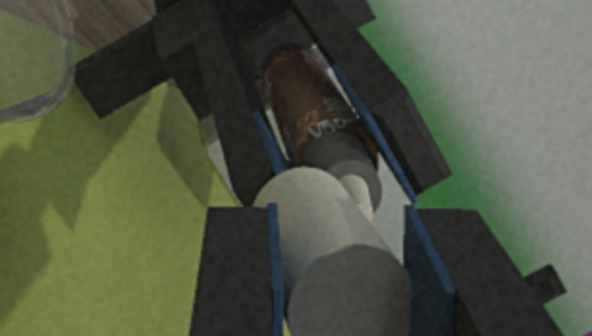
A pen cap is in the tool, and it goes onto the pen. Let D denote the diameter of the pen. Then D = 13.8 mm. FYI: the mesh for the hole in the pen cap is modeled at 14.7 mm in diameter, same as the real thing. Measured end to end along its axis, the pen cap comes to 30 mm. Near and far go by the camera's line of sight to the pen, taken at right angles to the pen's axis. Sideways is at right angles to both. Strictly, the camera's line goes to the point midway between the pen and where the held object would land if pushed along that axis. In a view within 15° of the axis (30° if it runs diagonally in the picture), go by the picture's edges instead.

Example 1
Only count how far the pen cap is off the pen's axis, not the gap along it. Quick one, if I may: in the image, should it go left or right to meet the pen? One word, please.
right
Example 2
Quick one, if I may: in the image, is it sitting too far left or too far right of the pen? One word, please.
left
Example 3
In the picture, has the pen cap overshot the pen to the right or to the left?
It has overshot to the left.
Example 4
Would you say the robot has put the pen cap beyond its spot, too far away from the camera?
No
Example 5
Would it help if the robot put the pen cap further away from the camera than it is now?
Yes
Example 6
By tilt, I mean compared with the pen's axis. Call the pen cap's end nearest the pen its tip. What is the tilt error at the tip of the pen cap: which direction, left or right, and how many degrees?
Left, 6°
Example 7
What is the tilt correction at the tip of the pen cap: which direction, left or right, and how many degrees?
Right, 6°
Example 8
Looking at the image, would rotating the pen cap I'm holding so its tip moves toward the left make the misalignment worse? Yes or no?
Yes
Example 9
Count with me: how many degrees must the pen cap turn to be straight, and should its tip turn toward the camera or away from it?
3 degrees, away from the camera.
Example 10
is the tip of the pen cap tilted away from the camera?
no
